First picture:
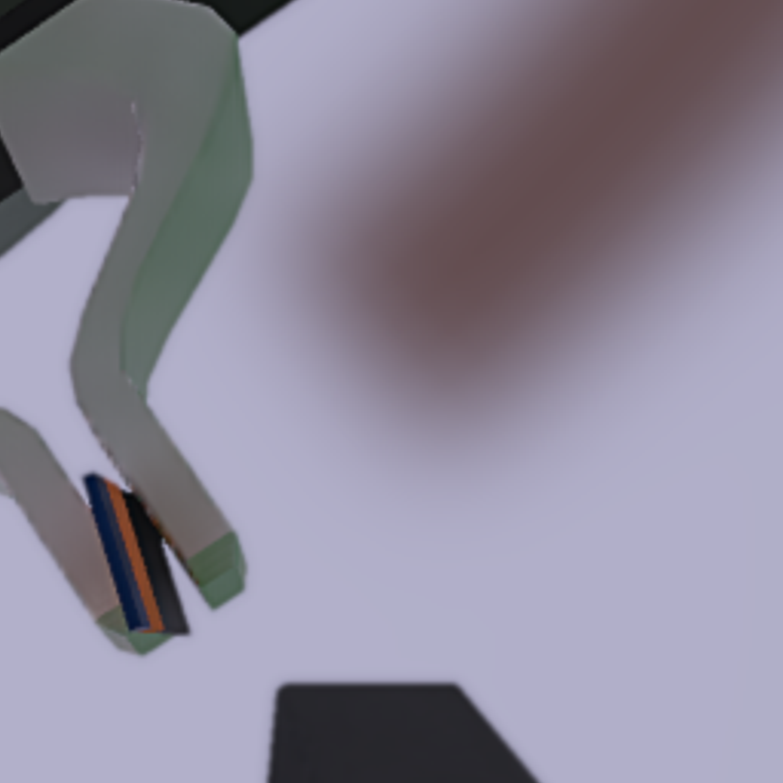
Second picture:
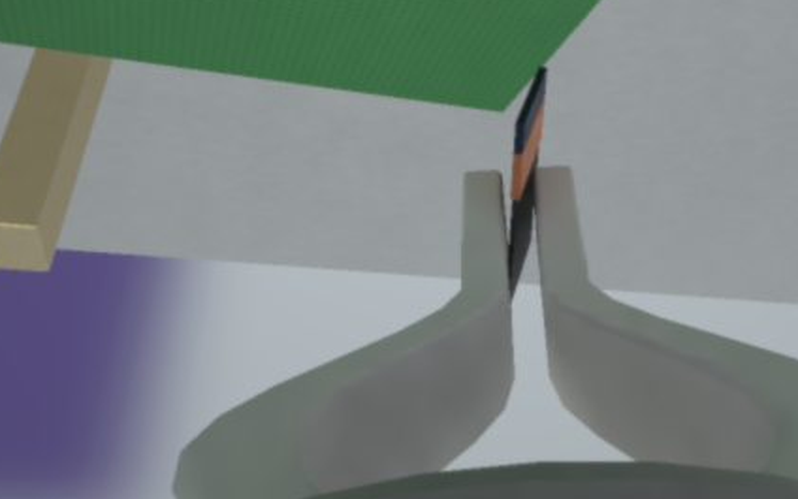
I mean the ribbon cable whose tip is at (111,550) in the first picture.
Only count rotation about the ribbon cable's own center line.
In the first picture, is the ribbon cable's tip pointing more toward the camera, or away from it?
toward
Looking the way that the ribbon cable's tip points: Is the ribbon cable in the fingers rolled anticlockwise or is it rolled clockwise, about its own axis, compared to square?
anticlockwise
